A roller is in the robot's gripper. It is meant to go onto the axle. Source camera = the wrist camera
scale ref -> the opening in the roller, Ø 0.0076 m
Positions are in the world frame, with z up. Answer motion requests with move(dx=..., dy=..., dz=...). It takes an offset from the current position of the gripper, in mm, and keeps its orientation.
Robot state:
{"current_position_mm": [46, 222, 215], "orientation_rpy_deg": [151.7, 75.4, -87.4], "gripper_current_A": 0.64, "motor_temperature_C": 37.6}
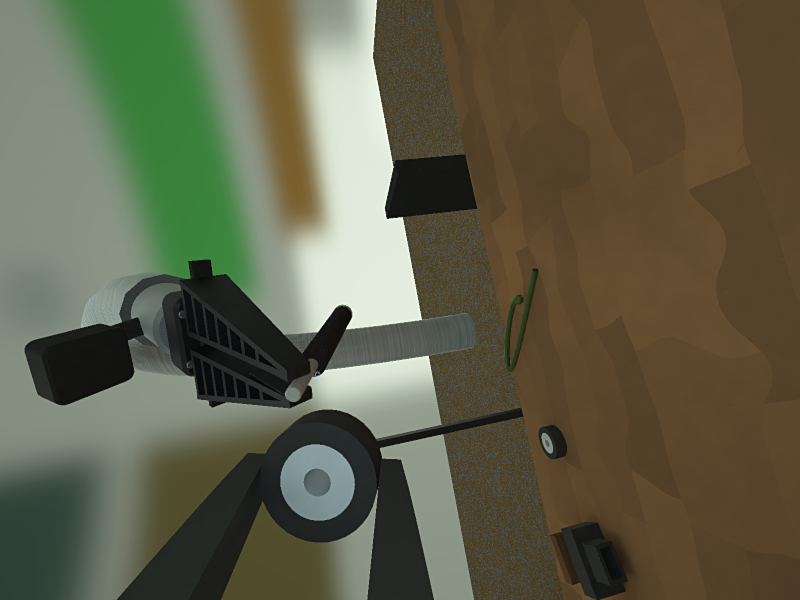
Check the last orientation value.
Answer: [151.7, 75.4, -87.4]
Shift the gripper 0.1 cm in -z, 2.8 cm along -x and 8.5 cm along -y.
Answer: move(dx=-28, dy=-85, dz=-1)
